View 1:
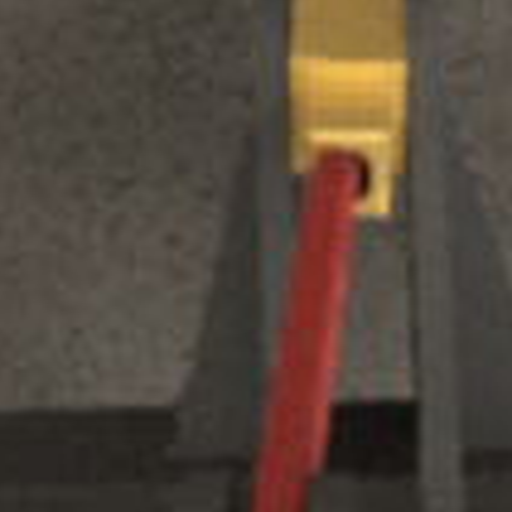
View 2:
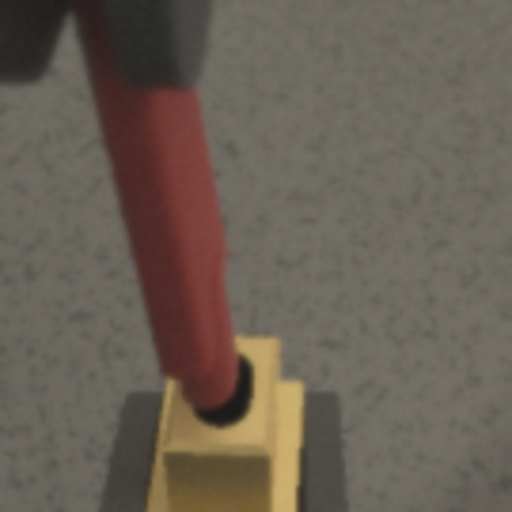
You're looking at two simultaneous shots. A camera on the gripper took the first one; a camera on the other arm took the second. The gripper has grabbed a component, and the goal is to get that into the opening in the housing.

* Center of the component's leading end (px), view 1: (335, 172)
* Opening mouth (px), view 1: (347, 177)
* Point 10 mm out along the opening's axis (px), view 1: (347, 273)
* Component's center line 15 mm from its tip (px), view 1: (312, 321)
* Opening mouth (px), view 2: (223, 387)
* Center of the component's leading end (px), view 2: (209, 373)
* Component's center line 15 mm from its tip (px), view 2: (172, 199)
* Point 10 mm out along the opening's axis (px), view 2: (217, 278)
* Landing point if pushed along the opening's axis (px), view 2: (209, 376)
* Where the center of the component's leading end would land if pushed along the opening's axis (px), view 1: (335, 169)
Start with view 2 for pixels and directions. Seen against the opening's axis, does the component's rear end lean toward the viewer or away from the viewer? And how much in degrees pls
Away, 1°
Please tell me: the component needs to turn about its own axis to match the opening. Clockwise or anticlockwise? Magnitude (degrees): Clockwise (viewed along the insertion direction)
0°
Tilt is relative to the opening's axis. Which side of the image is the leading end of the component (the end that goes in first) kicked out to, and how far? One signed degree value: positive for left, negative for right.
-5°
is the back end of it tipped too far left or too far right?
left
